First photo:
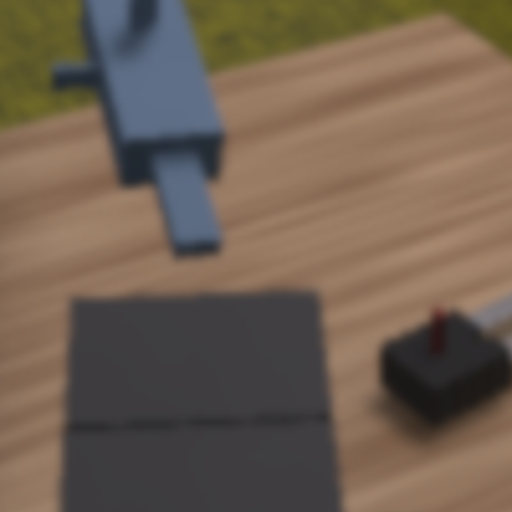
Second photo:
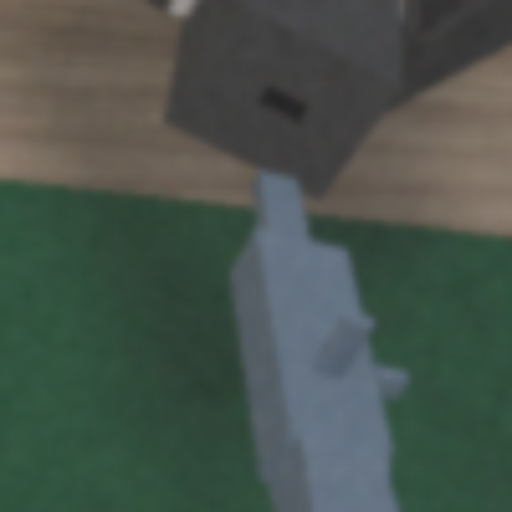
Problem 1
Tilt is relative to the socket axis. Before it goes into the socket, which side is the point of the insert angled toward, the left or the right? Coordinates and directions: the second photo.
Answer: It's angled toward the left.
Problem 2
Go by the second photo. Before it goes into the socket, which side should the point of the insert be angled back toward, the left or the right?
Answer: It should be angled back toward the right.
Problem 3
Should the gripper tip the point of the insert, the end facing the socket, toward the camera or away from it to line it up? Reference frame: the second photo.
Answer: Away from it
